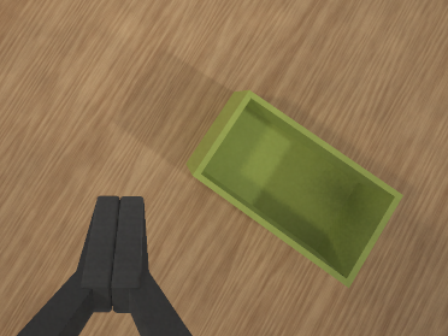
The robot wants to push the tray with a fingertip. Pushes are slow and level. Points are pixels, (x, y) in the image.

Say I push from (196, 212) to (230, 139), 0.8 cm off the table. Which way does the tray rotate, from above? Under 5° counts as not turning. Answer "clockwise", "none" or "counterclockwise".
clockwise
